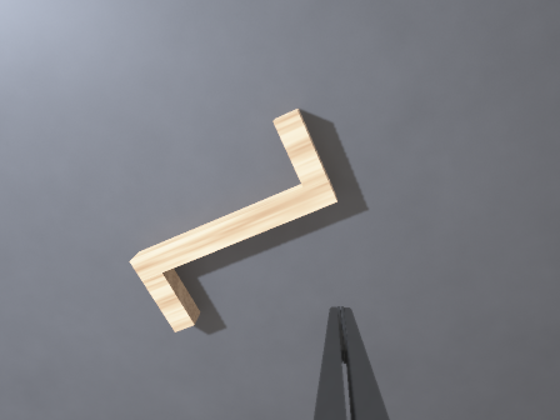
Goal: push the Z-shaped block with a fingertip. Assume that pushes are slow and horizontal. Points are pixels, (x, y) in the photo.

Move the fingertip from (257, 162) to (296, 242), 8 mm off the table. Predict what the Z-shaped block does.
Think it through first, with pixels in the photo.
In the photo, it goes mostly down.
The center of mass is at (232, 228).
The push's line passes right of the center of mass.
Pushing down, right of the center of mass, turns it clockwise.
Answer: It slides, and turns clockwise by about 25° (seen from above).
